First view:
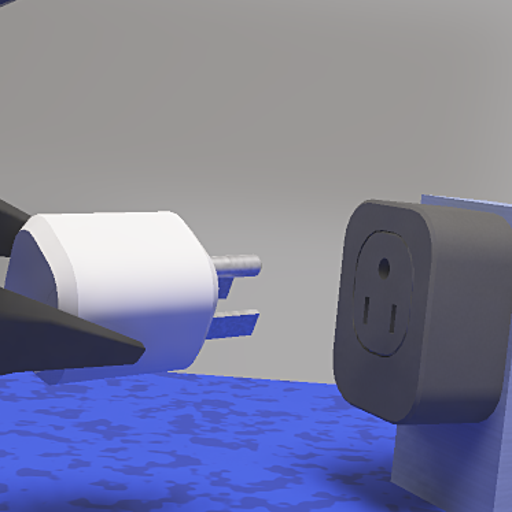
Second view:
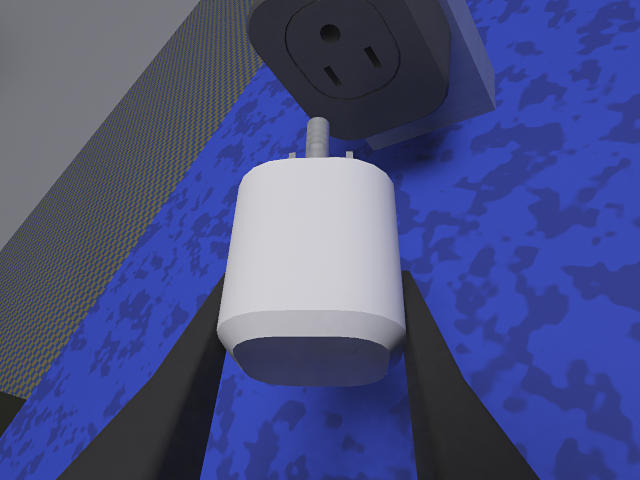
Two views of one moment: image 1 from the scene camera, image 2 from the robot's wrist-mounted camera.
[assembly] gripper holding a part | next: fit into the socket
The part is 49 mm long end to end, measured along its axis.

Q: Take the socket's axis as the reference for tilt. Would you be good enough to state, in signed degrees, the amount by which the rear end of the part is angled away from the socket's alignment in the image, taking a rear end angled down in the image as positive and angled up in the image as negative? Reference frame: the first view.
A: +6°

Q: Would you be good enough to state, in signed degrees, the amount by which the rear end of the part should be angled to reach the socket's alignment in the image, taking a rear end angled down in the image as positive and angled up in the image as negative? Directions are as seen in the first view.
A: -6°

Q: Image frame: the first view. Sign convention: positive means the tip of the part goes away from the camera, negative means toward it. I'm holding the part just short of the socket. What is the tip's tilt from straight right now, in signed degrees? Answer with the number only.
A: 7

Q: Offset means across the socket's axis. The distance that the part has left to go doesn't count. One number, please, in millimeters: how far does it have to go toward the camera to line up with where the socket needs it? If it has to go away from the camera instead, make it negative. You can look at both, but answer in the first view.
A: -1 mm

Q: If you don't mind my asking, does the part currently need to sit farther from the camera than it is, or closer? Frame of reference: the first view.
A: farther

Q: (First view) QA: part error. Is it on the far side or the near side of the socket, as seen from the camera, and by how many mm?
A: Near side, 1 mm

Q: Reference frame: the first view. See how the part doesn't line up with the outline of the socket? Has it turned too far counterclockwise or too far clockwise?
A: clockwise

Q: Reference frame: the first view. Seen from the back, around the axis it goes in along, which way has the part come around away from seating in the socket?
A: Clockwise
